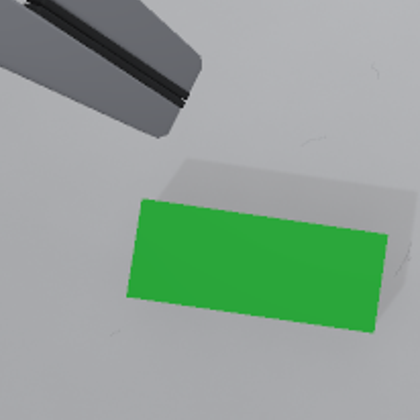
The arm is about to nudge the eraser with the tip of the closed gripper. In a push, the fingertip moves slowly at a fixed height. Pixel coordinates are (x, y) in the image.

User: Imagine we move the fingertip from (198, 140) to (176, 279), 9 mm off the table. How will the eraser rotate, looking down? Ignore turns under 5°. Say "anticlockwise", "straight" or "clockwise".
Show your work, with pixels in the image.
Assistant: In the image, it goes mostly down.
The center of mass is at (259, 266).
The push's line passes left of the center of mass.
Pushing down, left of the center of mass, turns it counterclockwise.
Answer: anticlockwise
